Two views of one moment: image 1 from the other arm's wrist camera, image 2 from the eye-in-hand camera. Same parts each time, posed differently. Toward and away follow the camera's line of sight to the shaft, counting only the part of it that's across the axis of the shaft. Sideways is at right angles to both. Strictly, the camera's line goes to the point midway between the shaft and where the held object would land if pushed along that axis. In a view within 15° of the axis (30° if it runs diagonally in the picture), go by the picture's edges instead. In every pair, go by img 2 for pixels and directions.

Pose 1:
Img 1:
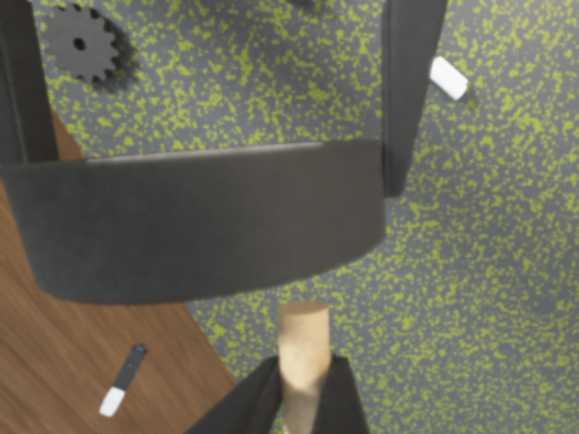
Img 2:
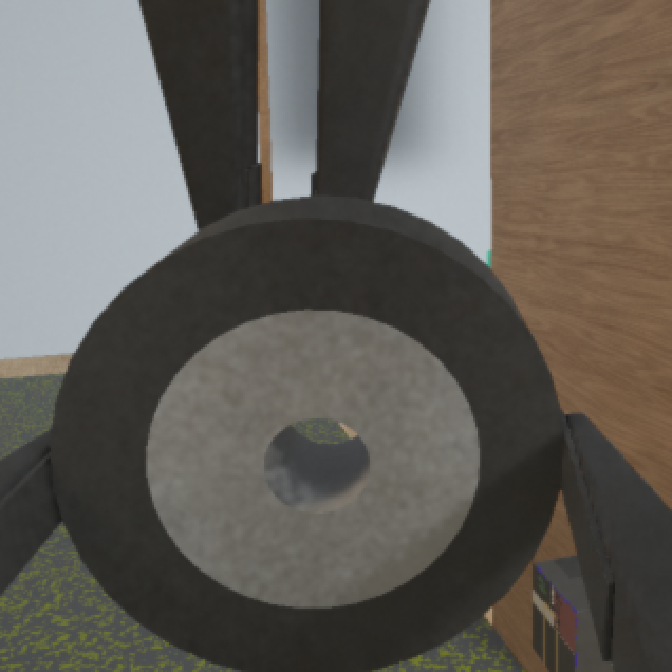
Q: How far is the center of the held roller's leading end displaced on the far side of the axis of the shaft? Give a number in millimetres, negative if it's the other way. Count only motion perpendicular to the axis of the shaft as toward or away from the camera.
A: -5
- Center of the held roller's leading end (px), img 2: [329, 403]
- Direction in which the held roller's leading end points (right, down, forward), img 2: [-0.11, -0.24, 0.97]

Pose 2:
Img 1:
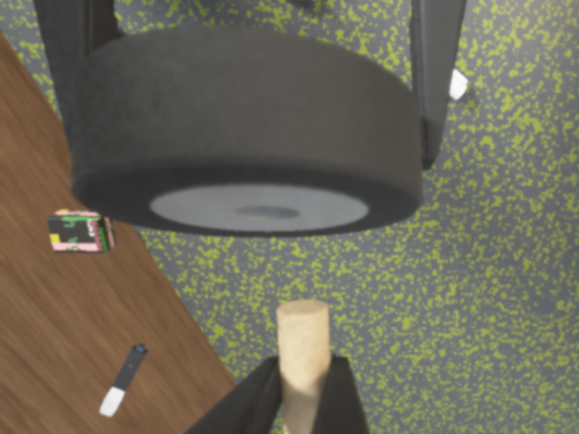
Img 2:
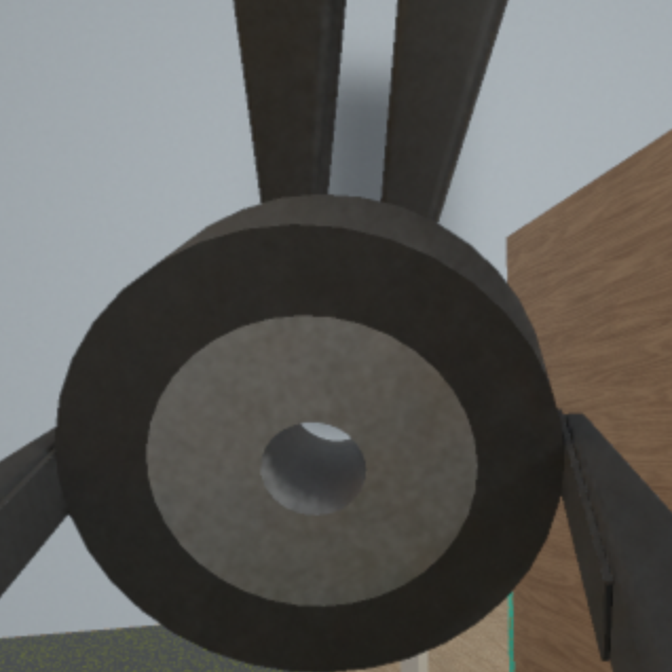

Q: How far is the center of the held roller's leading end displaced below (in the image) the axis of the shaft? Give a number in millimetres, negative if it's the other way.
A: -1
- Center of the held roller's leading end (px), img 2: [336, 401]
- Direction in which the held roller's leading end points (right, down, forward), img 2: [-0.03, -0.28, 0.96]
